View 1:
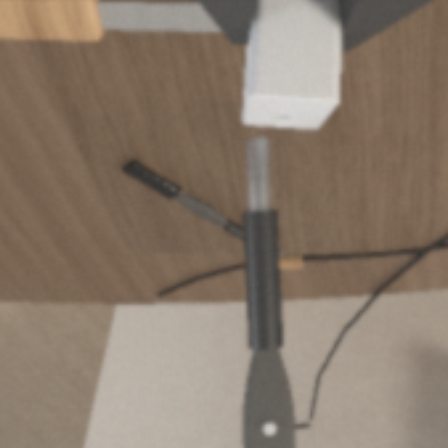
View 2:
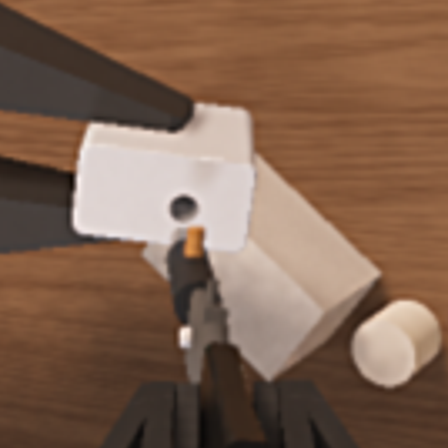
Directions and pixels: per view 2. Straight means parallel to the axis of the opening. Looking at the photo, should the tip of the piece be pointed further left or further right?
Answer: It should be pointed further right.

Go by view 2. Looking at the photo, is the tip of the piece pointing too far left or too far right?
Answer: It's pointing too far left.

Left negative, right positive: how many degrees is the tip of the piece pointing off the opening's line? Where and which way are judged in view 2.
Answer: -4°

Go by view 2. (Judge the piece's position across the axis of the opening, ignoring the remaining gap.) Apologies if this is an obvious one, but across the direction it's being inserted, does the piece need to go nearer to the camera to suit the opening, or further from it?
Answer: nearer

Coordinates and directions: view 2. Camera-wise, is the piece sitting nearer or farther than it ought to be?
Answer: farther

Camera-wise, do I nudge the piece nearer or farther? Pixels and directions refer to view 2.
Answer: nearer

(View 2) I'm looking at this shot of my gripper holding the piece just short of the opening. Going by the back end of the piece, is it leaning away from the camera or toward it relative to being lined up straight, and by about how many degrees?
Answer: Toward the camera, 6°

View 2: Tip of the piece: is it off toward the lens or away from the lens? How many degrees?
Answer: Away from the lens, 6°

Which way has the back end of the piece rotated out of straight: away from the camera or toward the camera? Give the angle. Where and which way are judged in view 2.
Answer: Toward the camera, 6°
